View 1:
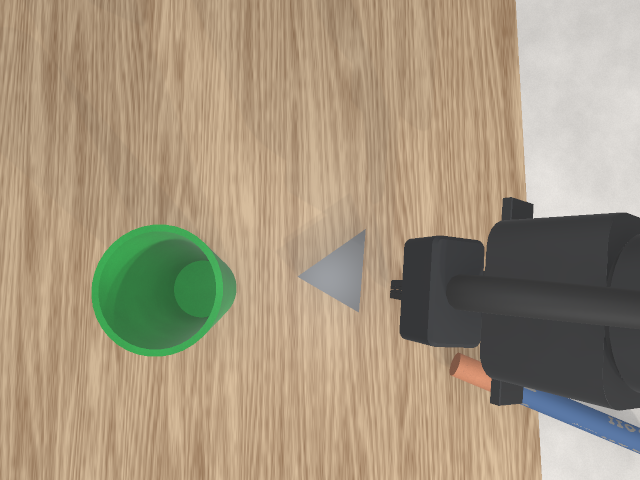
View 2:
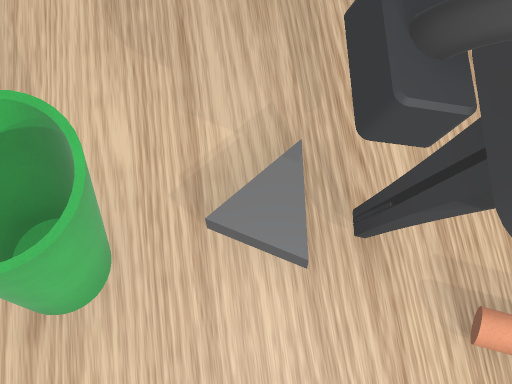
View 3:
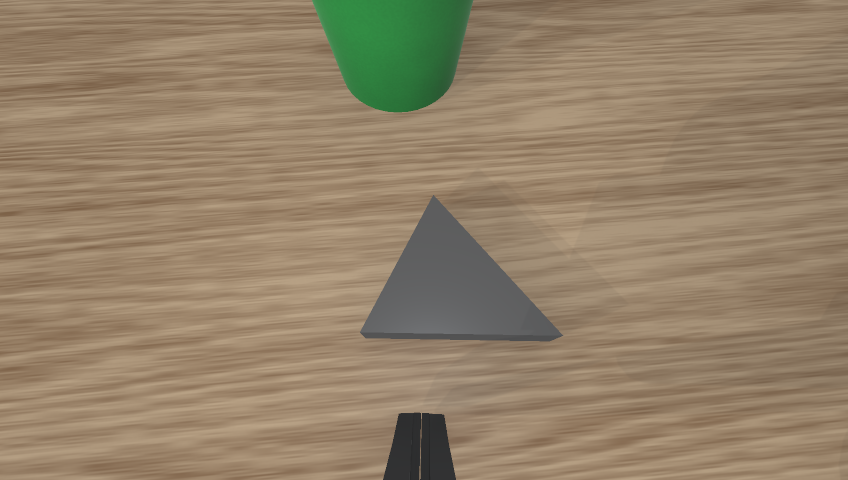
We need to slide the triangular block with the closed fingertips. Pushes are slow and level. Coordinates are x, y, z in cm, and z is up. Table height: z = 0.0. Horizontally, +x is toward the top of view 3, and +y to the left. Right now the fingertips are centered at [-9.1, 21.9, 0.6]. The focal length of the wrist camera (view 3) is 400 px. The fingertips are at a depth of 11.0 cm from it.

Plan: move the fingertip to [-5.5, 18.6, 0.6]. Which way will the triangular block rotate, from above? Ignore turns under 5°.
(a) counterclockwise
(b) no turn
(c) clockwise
a
